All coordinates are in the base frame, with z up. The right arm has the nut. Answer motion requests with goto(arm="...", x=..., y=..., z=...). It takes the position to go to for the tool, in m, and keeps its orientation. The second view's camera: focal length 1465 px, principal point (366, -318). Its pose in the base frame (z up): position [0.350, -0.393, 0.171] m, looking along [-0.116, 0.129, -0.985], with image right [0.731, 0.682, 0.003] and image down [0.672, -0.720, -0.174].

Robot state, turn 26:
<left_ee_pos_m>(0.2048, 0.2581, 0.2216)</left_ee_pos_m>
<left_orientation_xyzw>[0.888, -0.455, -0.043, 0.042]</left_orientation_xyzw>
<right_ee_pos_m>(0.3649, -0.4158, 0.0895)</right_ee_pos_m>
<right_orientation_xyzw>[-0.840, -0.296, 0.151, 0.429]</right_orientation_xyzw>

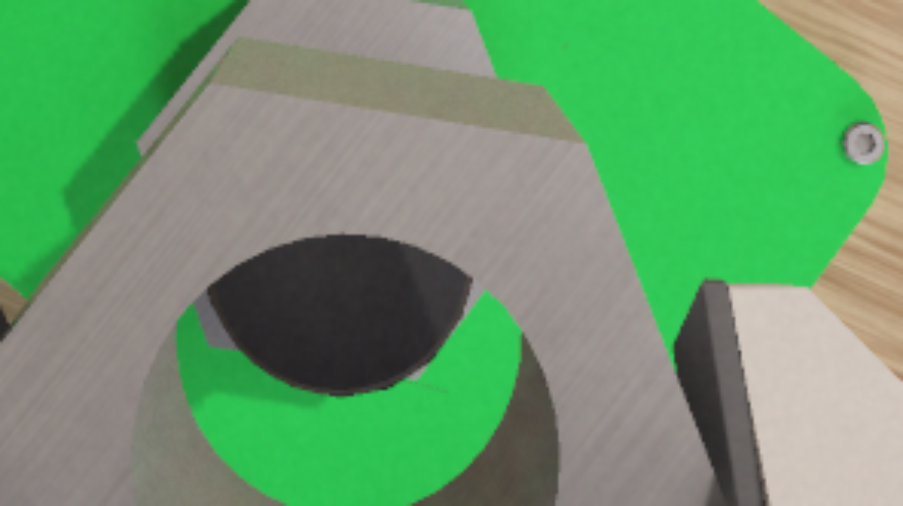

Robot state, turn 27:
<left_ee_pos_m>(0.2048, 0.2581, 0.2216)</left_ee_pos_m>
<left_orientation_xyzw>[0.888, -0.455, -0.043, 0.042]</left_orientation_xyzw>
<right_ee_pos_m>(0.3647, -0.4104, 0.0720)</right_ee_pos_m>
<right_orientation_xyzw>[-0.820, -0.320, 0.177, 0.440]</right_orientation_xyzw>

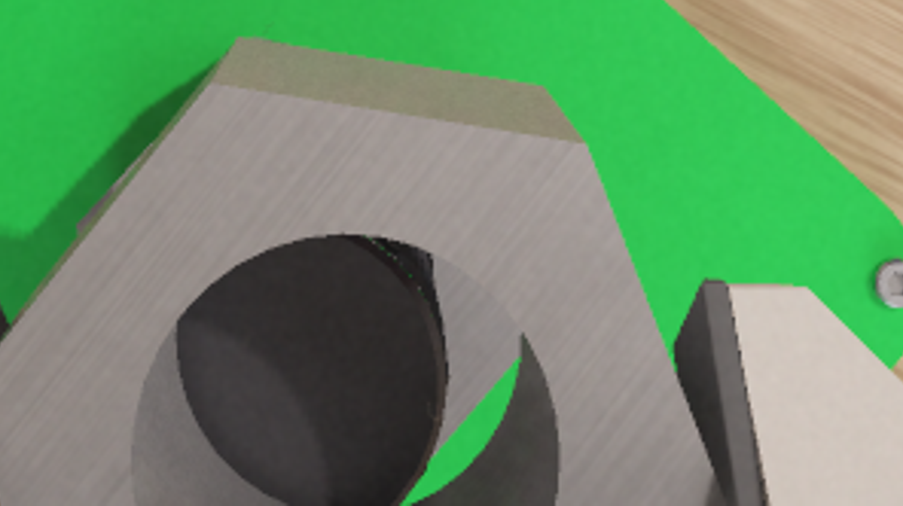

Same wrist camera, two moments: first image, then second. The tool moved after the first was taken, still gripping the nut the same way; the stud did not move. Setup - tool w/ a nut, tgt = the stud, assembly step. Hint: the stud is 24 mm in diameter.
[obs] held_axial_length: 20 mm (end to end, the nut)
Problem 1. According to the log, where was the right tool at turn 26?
(0.3649, -0.4158, 0.0895)
